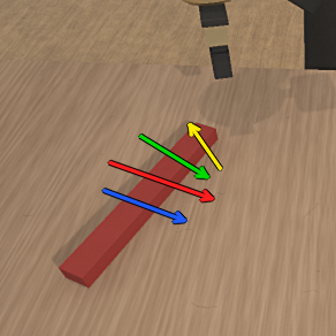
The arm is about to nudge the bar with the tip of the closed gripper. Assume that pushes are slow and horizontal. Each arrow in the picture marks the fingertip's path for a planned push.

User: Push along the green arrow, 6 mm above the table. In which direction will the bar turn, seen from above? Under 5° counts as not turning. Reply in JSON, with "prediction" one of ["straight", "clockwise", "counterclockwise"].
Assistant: {"prediction": "clockwise"}
